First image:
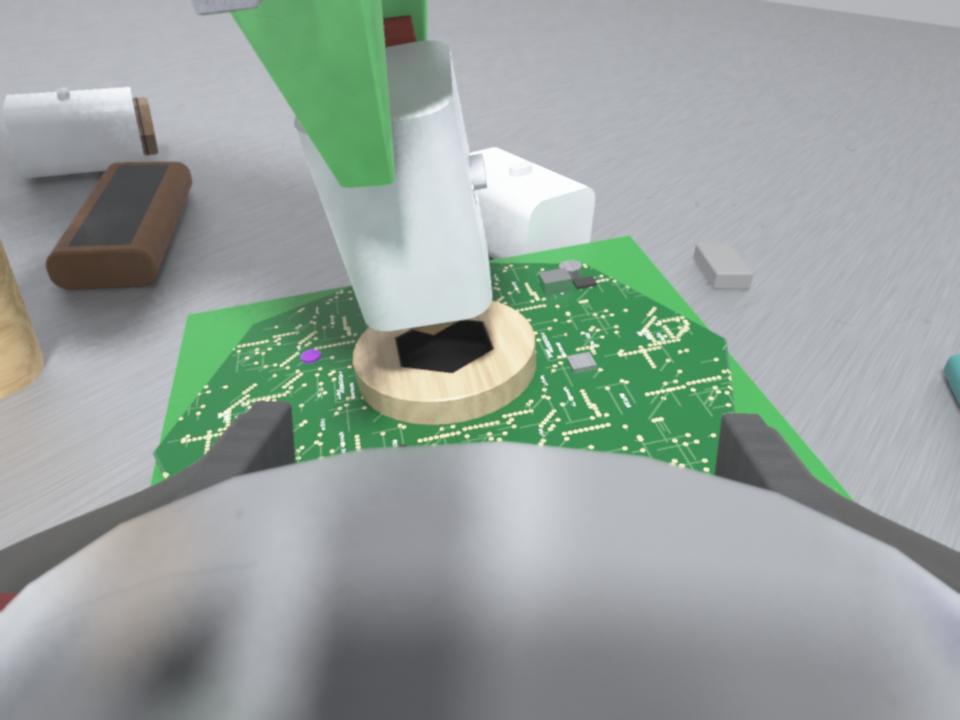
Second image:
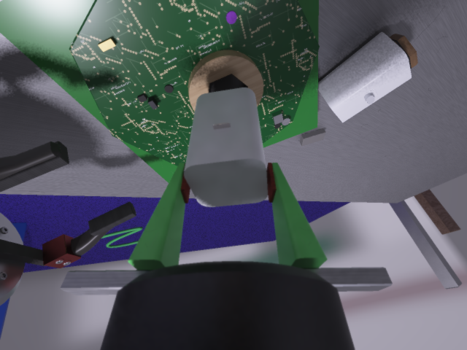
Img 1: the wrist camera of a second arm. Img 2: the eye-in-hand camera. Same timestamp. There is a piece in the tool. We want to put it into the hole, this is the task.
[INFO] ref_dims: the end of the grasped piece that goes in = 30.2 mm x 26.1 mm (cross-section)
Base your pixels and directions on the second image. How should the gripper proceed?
Tilt the piece's rear end 10° right and 5° farther from the camera, pivoting on its tip. Turn it 10° counterclockwise, as seen from its rear end. Move the piece 2.0 mm right and 1.1 mm farther from the camera. Then push it straight in.
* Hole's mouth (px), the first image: [443, 343]
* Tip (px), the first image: [433, 299]
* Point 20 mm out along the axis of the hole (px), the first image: [434, 285]
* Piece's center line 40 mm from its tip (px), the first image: [400, 179]
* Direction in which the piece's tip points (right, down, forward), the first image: [0.16, 0.69, 0.71]
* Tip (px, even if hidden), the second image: [228, 108]
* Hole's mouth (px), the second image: [227, 95]
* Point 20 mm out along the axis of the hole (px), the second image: [232, 112]
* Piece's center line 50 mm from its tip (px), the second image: [228, 163]
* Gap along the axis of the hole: 16.5 mm
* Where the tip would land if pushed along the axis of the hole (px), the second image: [224, 95]
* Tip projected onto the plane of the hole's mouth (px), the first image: [440, 347]
